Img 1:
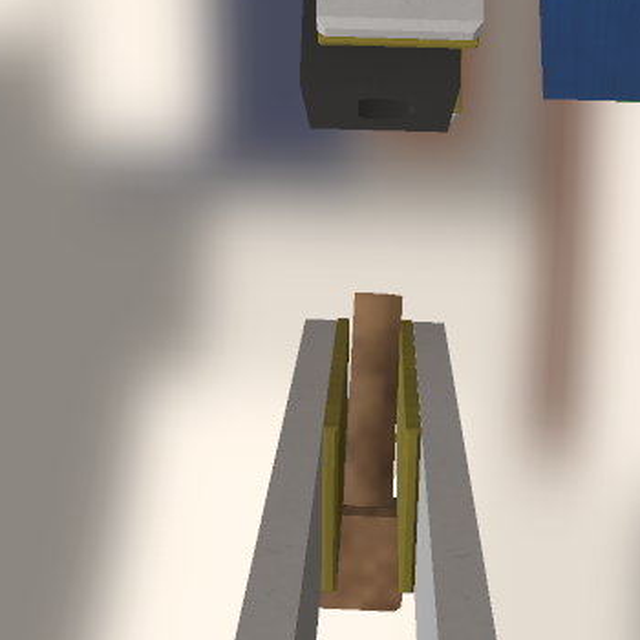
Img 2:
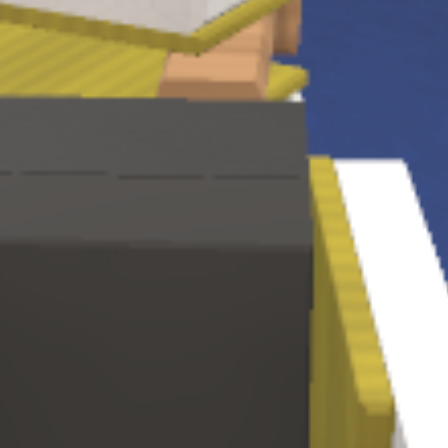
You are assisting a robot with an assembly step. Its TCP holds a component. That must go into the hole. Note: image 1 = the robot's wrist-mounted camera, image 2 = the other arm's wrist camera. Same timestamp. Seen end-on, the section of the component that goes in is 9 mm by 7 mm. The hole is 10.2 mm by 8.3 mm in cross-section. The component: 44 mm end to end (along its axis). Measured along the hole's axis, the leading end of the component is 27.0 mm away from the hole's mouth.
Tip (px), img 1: (372, 294)
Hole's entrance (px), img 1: (379, 109)
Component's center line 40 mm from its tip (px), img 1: (357, 573)
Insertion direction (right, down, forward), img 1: [0.02, -0.99, 0.15]
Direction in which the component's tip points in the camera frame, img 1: [0.05, -0.99, 0.10]
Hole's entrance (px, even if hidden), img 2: (140, 247)
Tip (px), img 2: (208, 109)
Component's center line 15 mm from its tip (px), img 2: (221, 47)
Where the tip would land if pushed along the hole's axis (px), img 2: (200, 245)
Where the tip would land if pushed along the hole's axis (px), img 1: (377, 117)
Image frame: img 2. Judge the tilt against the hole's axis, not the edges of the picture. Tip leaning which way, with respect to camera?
Away from the camera.
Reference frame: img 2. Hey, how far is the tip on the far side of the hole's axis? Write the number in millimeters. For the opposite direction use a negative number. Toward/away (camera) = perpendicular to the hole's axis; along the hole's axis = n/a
-0.6
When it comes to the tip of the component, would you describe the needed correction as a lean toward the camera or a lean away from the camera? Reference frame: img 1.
Away
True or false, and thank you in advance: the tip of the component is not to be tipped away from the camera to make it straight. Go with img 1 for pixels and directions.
False
